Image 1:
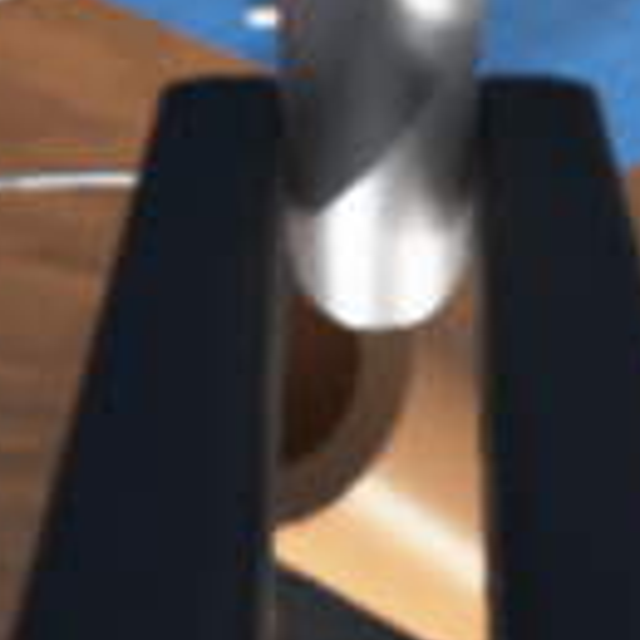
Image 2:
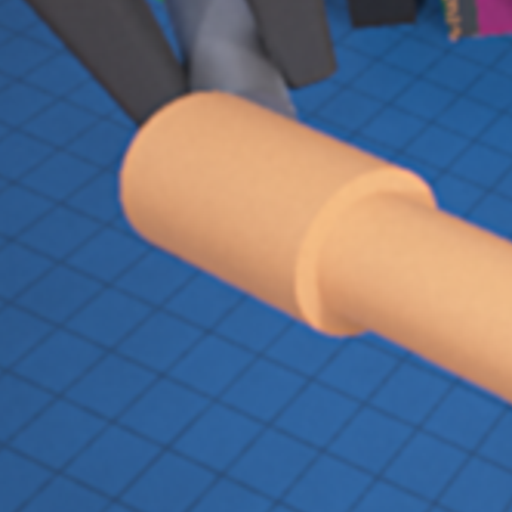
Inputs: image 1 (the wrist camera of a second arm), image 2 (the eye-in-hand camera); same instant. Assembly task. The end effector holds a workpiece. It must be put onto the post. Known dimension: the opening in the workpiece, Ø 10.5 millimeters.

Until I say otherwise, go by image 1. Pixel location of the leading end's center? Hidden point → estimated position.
(284, 379)

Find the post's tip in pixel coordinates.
(378, 244)

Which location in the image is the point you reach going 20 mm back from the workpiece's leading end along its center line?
(449, 491)

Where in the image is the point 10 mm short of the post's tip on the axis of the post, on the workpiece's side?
(378, 321)

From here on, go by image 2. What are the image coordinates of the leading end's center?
(200, 170)

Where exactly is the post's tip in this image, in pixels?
(251, 127)

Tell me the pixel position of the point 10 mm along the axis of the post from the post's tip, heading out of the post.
(269, 180)

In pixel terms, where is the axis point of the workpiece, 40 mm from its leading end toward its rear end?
(492, 311)

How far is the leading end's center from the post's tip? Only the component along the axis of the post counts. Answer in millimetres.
9.6 mm

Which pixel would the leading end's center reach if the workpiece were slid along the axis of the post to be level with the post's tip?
(185, 118)

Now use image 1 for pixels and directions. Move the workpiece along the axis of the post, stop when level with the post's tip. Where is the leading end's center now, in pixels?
(278, 308)

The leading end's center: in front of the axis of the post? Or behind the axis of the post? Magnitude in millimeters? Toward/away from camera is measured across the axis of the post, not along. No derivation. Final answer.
in front, 3.5 mm

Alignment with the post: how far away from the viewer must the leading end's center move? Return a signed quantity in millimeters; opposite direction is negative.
3.5

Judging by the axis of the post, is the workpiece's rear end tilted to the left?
no

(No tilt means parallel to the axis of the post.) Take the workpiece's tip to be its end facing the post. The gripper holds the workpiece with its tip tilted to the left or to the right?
The tip is tilted to the left.

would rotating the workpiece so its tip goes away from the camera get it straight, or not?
no

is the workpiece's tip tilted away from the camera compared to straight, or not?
yes
